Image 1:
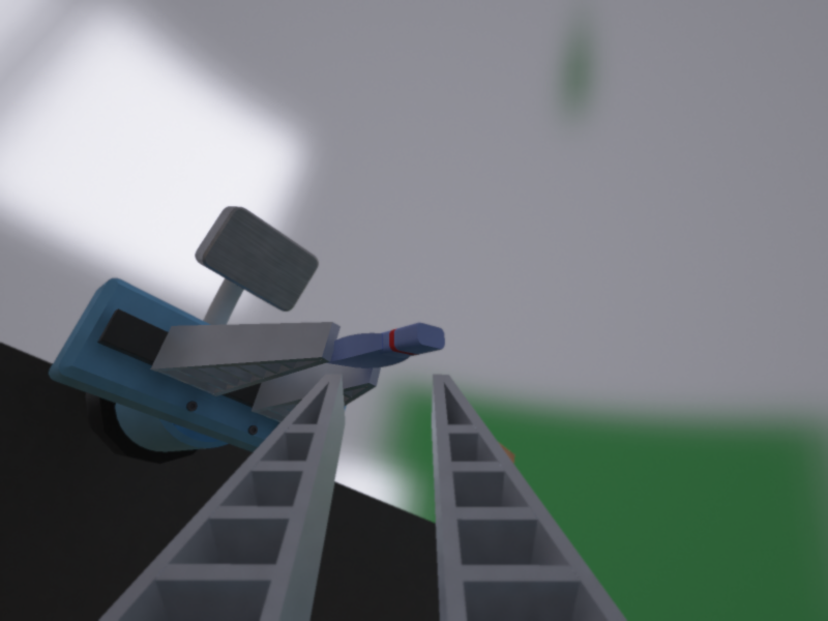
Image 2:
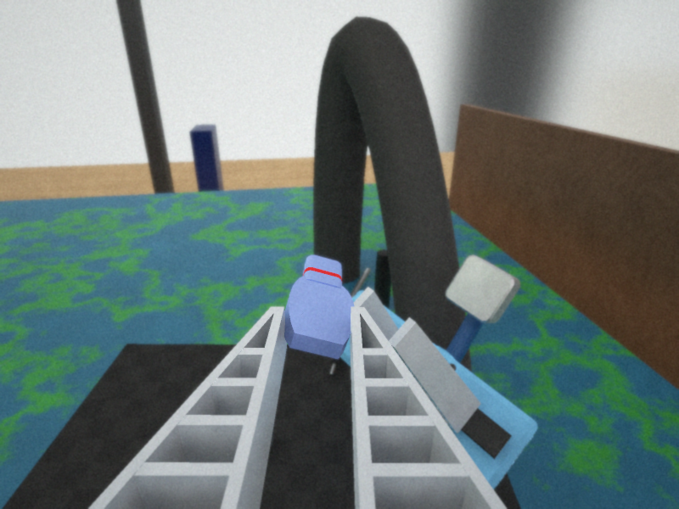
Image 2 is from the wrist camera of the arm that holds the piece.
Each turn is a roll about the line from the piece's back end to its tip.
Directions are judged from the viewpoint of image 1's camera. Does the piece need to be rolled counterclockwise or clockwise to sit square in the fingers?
clockwise
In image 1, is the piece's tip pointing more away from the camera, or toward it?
toward
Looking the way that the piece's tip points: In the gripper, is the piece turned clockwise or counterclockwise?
clockwise
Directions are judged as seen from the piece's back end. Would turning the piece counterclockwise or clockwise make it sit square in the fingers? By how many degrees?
16.8° counterclockwise
